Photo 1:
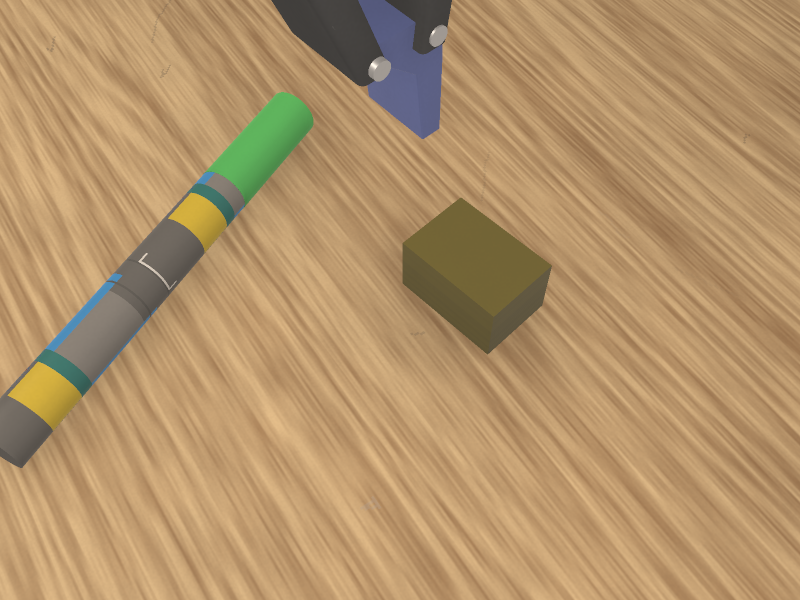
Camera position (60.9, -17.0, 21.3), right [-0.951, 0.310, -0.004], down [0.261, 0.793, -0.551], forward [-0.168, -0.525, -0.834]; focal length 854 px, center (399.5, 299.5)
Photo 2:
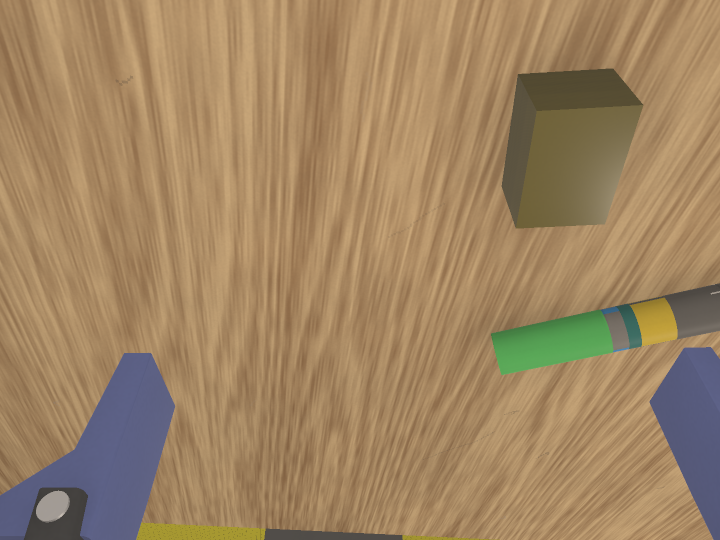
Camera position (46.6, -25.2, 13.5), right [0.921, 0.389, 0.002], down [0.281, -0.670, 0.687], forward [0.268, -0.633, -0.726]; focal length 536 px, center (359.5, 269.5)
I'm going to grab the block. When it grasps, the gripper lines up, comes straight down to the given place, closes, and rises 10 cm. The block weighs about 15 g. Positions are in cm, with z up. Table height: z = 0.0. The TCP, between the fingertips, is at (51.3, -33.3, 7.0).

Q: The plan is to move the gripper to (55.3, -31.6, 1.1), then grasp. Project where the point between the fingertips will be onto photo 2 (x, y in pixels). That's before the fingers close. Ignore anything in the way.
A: (552, 208)

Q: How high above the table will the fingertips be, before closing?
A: 1.1 cm

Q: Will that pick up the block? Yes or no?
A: Yes

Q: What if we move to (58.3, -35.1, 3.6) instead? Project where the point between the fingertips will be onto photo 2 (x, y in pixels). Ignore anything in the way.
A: (582, 369)

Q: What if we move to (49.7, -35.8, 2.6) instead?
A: (314, 286)

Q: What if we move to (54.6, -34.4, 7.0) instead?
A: (516, 435)

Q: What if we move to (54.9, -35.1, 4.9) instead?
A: (495, 379)

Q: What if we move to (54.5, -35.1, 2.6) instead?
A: (471, 314)

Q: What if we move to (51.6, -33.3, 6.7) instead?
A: (424, 369)

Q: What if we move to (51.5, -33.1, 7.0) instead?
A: (428, 374)

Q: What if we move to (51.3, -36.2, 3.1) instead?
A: (360, 321)
